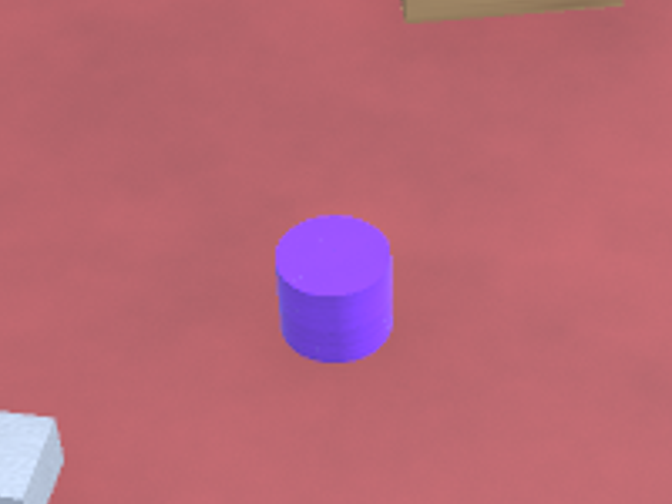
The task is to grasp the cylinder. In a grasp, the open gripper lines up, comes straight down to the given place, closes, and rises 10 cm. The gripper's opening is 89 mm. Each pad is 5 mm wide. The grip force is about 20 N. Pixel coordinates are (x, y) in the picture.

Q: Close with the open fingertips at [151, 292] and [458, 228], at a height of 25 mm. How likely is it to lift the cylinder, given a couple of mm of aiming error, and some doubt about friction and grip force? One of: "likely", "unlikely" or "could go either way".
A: could go either way
